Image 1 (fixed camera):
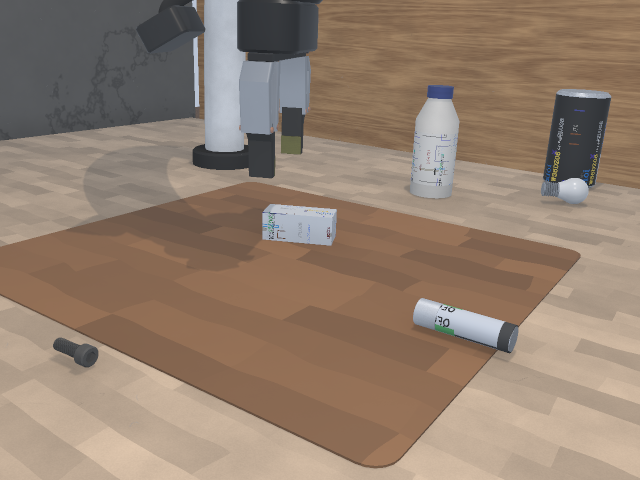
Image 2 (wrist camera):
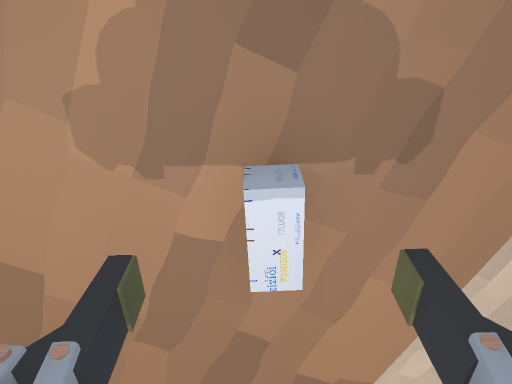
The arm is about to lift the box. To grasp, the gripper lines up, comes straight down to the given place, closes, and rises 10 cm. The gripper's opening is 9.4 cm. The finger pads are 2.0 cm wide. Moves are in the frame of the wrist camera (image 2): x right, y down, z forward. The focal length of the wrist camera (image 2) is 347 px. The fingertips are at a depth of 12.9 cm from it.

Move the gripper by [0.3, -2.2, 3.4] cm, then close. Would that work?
No.

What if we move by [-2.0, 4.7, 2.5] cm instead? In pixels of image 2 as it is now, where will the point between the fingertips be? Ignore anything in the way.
[221, 365]

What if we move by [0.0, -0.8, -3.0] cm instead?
[272, 270]

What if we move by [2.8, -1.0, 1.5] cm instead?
[333, 240]

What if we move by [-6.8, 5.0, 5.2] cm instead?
[134, 346]

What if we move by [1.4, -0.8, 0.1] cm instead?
[304, 250]

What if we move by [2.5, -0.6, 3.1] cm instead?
[320, 245]
